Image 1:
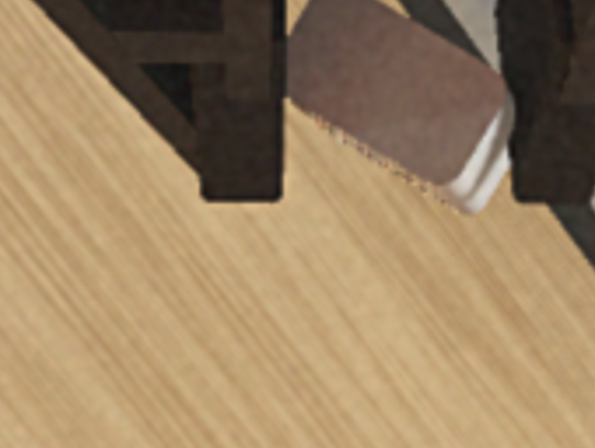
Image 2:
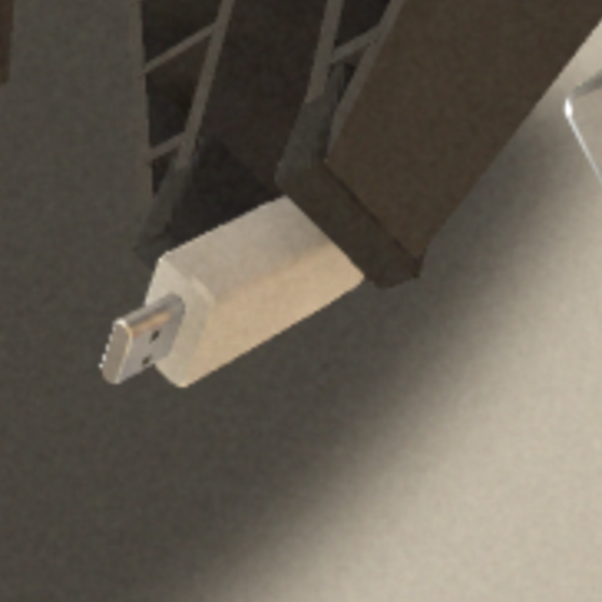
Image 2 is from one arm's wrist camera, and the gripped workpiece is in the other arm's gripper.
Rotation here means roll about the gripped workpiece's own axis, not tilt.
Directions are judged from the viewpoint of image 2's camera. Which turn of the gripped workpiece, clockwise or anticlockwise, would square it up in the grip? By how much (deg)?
clockwise, 31.2°

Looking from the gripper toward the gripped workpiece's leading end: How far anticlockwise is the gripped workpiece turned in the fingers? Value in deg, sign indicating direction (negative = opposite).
-31.2

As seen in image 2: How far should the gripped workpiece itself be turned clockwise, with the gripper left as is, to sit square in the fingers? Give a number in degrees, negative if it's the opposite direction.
+31.2

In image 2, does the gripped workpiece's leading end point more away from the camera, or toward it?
toward
